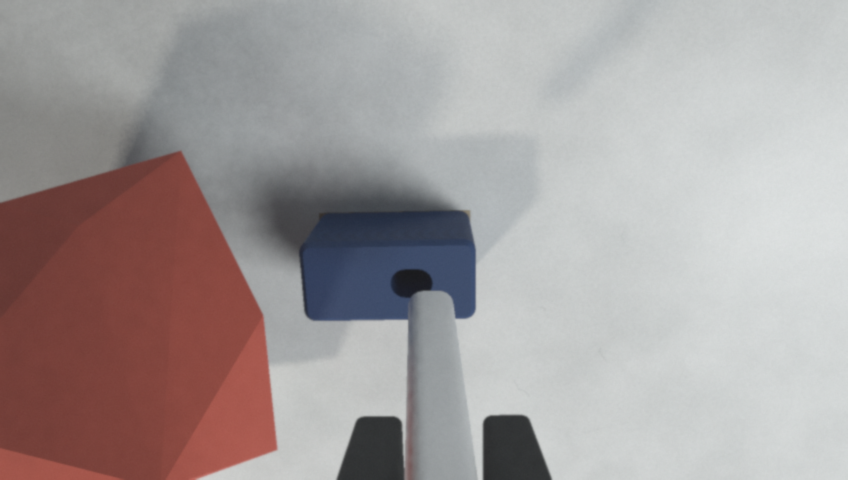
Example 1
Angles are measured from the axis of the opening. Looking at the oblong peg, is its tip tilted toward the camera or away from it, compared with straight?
toward
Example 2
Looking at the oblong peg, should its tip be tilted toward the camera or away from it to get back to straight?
away
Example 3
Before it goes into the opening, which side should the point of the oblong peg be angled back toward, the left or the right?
It should be angled back toward the right.
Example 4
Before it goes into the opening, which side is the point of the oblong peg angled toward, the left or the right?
It's angled toward the left.
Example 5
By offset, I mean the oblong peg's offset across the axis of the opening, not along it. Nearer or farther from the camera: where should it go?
farther
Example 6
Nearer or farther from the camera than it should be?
nearer
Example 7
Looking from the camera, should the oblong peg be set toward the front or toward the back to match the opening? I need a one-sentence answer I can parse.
It should be set toward the back.
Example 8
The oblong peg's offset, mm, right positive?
5 mm
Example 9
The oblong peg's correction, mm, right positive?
-5 mm
